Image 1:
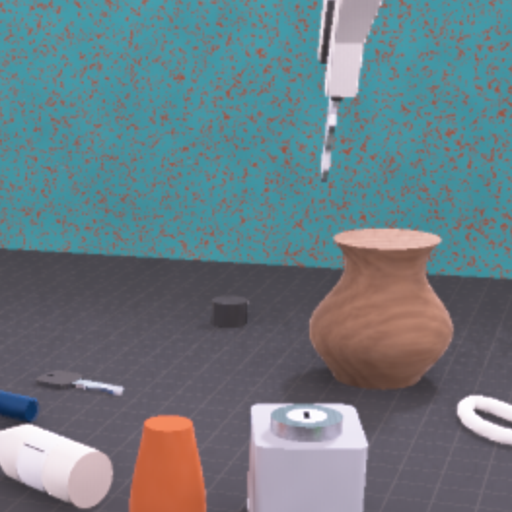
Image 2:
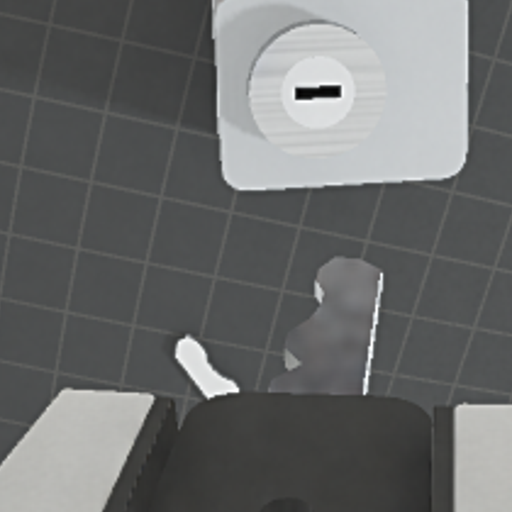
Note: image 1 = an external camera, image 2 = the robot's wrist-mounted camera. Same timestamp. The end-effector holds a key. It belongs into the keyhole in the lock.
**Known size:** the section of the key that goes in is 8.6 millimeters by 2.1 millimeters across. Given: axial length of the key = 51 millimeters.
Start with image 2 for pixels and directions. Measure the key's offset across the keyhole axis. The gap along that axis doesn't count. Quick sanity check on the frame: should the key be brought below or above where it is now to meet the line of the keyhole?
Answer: Above
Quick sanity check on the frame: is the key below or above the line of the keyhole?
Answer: Below
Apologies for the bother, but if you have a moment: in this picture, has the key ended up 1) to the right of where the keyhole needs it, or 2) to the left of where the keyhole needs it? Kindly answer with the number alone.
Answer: 2
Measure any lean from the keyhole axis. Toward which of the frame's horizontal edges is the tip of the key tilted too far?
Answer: Toward the top edge
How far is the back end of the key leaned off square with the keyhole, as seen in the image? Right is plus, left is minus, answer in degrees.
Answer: -14°
